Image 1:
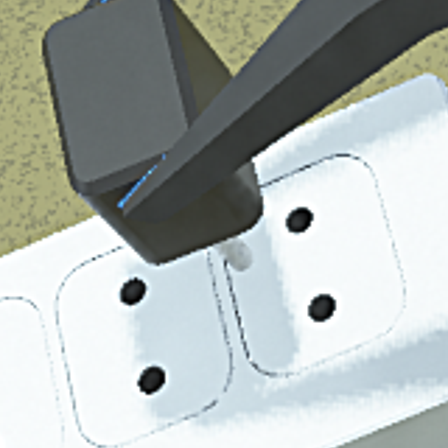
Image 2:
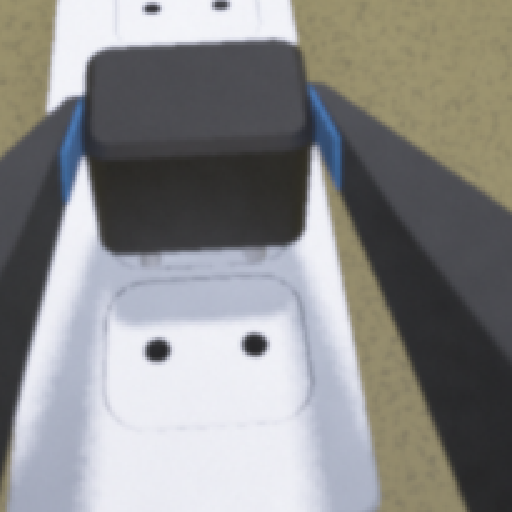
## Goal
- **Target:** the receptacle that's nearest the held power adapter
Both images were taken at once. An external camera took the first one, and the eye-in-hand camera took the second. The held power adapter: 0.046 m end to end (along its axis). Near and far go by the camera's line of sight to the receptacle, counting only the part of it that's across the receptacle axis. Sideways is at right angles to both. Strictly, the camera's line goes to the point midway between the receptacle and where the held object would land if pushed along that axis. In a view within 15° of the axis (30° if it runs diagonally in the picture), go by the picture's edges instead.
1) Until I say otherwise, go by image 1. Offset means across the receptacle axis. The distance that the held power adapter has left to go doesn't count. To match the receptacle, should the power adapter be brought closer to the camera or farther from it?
Closer
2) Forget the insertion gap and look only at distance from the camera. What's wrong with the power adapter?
Too far from the camera.
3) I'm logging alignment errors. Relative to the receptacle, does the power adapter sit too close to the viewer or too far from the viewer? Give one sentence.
It sits too far from the viewer.
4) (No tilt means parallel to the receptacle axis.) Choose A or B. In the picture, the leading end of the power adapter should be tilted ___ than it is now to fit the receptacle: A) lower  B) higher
B
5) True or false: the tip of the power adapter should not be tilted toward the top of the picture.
False
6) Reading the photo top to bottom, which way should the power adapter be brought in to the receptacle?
Toward the top
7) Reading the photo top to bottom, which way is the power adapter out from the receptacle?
Toward the bottom
